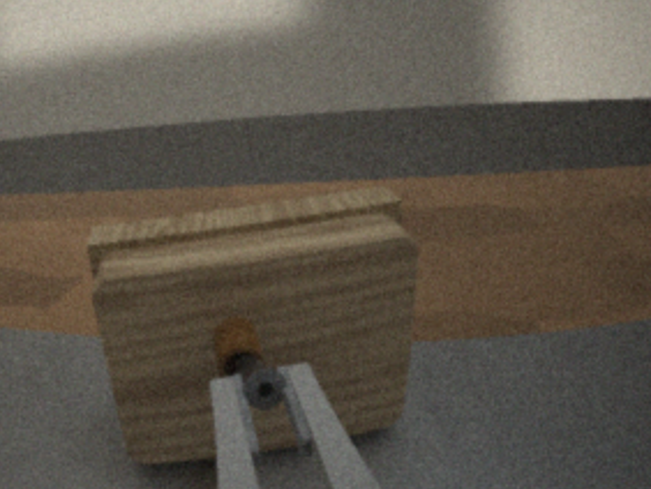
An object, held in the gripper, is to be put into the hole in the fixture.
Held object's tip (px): [248, 369]
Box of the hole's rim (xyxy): [224, 352, 258, 379]
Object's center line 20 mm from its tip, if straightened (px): [257, 412]

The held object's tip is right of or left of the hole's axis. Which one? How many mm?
Right, 2 mm

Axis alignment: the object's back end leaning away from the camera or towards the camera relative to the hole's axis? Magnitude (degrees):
Towards, 19°

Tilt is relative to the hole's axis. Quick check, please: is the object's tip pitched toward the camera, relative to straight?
No
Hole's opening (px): [241, 366]

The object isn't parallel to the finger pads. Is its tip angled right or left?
Left

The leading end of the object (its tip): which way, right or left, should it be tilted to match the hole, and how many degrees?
Right, 10°

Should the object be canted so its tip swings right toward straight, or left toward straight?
Right
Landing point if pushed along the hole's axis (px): [247, 366]

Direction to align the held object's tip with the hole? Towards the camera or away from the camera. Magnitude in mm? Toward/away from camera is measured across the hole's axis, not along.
Towards, 1 mm

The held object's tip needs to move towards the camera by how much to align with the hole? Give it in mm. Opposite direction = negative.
1
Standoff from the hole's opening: 2 mm
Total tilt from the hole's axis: 22°
